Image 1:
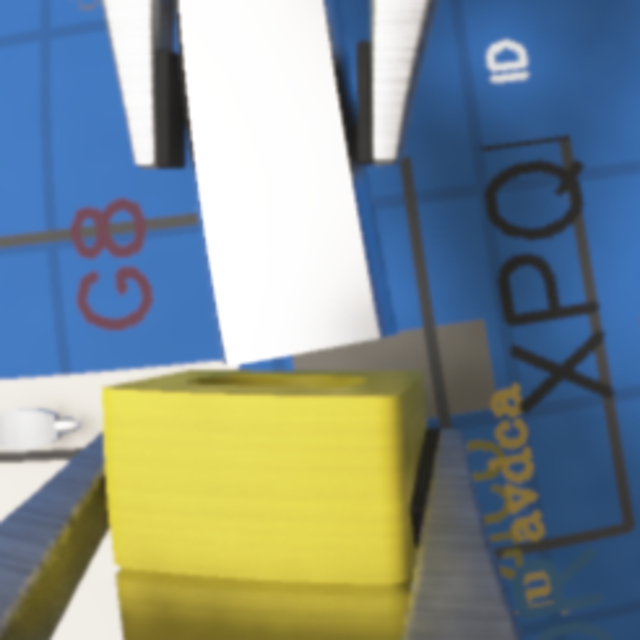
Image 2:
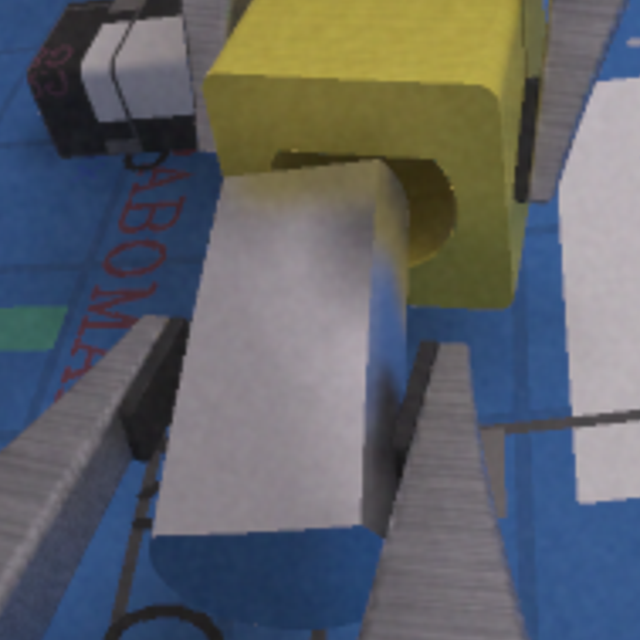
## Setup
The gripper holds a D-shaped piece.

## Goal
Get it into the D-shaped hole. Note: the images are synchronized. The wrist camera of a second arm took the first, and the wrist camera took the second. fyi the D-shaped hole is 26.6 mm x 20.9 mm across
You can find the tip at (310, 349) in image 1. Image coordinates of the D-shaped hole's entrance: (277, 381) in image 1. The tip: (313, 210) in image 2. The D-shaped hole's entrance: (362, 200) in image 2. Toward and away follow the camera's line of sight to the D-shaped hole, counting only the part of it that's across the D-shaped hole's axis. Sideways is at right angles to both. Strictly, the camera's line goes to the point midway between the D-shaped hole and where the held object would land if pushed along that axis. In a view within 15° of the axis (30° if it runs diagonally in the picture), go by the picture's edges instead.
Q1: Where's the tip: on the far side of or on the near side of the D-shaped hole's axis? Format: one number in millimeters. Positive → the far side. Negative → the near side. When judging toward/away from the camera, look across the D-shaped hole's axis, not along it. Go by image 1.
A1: -2.9
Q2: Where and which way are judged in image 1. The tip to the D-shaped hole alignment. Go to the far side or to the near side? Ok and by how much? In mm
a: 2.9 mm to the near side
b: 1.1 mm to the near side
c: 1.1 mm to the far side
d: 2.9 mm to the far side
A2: d
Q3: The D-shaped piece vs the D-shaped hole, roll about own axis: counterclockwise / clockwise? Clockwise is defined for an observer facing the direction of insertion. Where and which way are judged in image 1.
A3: counterclockwise
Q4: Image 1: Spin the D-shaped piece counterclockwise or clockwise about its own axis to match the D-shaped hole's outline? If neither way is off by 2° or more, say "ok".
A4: clockwise
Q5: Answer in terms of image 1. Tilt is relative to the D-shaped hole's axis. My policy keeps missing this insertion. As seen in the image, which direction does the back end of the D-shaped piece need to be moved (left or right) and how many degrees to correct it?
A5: Right, 9 degrees
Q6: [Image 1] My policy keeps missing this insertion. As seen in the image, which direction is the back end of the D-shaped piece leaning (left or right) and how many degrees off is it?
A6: Left, 9 degrees
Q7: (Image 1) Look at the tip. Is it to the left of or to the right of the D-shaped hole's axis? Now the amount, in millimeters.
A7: right, 5.0 mm
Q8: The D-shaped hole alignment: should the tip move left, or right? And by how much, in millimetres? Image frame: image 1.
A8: left, 5.0 mm
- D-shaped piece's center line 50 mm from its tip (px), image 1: (259, 25)
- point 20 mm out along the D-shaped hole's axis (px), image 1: (275, 247)
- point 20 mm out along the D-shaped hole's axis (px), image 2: (328, 301)
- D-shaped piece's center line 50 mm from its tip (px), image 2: (280, 519)
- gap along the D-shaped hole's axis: 4.8 mm
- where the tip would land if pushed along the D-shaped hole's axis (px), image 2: (322, 188)
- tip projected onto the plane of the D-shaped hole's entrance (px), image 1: (311, 382)
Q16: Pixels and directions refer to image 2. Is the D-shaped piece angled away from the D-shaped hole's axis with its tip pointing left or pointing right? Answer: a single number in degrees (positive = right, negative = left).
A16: -9
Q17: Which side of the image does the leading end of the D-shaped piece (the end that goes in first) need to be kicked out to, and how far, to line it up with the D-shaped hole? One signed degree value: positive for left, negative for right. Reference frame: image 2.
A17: -9°
